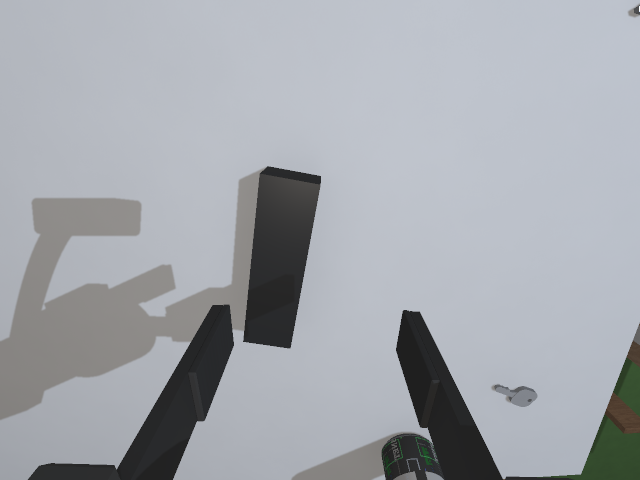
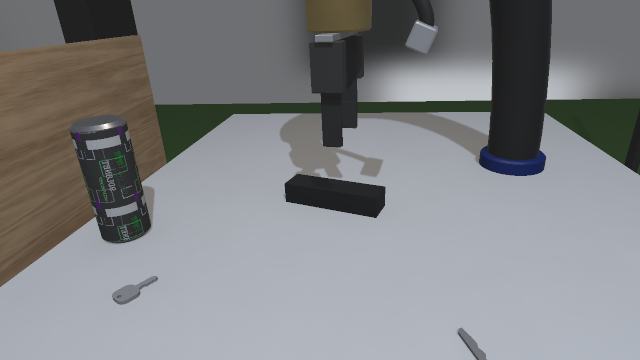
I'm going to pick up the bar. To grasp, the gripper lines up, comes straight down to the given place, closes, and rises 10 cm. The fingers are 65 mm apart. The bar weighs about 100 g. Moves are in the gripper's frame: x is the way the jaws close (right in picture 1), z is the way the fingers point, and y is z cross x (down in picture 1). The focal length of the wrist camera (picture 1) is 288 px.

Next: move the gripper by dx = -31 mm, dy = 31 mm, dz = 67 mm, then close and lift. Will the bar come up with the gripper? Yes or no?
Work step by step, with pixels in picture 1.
Open fingertips: [219, 293] and [319, 296]
Their height above the table: 31 mm
Way in: clear.
Between the pads: nothing. They close 5 mm short of it.
Answer: No
